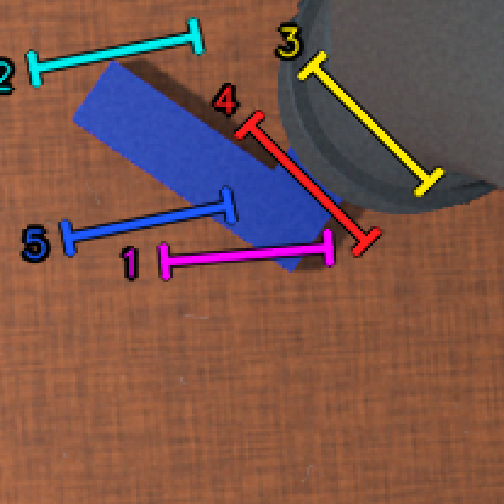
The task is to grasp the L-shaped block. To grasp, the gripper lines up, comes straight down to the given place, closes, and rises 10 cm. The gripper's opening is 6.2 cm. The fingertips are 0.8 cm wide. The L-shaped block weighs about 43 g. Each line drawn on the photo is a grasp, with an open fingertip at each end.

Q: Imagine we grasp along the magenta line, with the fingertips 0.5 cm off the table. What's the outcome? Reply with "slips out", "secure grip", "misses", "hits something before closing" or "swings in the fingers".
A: slips out
